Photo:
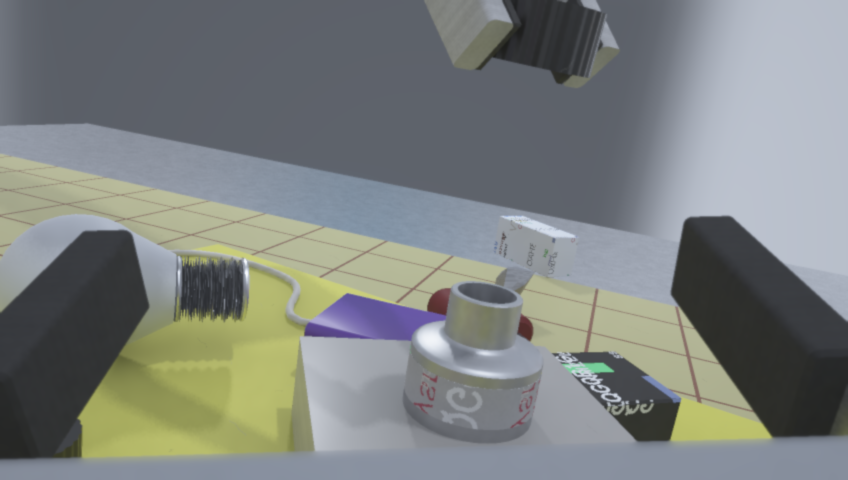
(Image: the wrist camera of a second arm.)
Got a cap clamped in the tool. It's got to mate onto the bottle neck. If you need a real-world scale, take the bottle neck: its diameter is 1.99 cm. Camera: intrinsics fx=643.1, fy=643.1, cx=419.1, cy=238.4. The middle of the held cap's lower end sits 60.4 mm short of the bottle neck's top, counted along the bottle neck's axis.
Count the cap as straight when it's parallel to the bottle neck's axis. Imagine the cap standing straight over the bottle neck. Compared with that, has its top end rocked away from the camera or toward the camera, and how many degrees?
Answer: Toward the camera, 3 degrees.
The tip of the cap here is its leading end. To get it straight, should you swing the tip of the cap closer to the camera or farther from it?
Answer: closer
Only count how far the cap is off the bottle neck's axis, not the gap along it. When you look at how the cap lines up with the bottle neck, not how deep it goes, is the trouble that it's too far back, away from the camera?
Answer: No
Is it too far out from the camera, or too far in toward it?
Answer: Too far in toward the camera, 1.5 mm.
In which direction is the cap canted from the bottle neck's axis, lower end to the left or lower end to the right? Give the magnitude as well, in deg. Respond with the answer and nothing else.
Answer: left, 4 degrees
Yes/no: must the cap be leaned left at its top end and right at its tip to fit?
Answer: yes
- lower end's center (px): (534, 66)
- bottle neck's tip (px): (487, 292)
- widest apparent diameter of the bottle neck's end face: 73 px
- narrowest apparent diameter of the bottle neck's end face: 22 px
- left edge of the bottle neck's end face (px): (451, 286)
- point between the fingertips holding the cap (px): (541, 57)
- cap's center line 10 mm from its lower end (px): (545, 24)
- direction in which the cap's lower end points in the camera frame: [-0.20, 0.93, 0.30]
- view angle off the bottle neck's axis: 72 degrees
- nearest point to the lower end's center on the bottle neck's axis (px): (528, 65)
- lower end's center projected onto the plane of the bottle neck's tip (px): (492, 295)
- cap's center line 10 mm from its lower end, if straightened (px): (542, 23)
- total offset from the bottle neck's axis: 2.1 mm
